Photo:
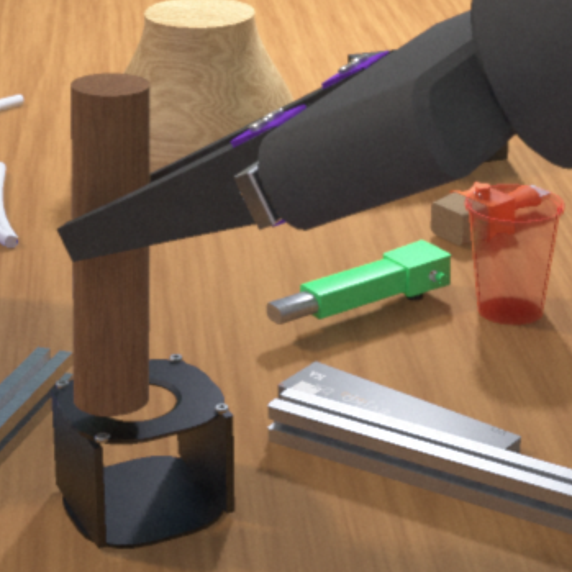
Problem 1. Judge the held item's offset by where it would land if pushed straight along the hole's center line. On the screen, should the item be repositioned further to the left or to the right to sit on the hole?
It should be repositioned further to the right.

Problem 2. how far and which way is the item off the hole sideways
9 mm left

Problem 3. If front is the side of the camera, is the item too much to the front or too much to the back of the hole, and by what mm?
Too much to the front, 11 mm.

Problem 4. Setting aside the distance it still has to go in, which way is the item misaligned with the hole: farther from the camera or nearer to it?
Nearer

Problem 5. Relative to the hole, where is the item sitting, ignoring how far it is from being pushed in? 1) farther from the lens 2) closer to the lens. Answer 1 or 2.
2

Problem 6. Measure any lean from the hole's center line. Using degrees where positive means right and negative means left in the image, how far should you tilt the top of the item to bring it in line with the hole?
-2°

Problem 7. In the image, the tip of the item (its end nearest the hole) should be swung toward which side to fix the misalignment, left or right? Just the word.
right
